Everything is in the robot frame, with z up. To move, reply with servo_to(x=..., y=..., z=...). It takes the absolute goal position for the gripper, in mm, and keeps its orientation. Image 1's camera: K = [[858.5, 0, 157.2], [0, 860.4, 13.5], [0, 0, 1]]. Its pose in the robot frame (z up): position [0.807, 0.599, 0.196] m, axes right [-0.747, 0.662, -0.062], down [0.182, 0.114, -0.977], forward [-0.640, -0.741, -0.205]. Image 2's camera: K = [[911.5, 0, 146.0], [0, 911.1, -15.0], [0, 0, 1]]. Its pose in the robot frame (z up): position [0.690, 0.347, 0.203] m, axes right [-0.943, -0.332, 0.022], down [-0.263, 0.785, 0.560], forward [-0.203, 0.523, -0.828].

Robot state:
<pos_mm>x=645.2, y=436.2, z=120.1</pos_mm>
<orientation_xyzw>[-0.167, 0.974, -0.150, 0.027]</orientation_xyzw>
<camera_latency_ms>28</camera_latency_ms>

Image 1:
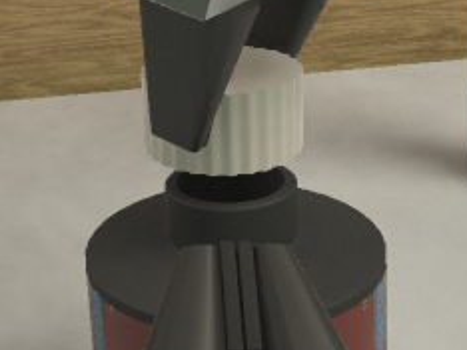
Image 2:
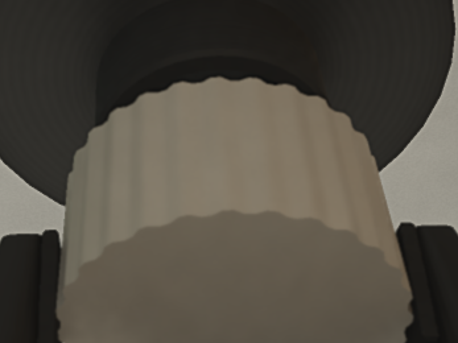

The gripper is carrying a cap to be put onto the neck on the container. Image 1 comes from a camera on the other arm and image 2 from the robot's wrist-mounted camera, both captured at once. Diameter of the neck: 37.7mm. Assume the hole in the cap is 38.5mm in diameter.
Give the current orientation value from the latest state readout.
[-0.167, 0.974, -0.150, 0.027]

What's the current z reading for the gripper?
120.1 mm

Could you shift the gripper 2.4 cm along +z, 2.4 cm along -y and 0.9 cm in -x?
servo_to(x=636.2, y=412.2, z=144.1)
